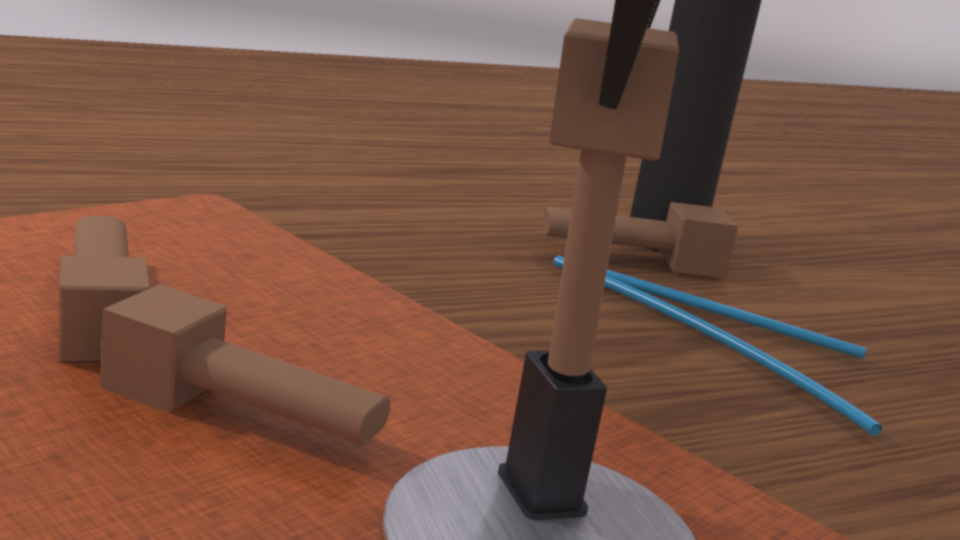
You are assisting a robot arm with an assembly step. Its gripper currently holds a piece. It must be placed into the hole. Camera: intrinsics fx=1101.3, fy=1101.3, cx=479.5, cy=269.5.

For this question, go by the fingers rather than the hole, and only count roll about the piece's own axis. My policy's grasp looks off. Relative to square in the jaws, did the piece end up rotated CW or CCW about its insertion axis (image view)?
CCW
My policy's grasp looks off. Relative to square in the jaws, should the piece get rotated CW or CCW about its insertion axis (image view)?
CW
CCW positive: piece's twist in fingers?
+4.9°
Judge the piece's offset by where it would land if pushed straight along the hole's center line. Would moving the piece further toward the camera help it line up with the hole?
No
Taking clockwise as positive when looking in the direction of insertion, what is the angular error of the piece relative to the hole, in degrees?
27.9°
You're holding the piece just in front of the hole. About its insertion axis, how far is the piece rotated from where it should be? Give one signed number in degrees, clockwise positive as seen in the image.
+27.9°
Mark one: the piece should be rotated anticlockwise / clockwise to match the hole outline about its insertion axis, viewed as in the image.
anticlockwise
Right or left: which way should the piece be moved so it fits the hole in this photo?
left
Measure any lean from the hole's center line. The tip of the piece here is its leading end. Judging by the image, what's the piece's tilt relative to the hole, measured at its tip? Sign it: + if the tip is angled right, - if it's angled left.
1.8°
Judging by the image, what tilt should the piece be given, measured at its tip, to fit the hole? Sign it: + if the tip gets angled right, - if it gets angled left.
-1.8°
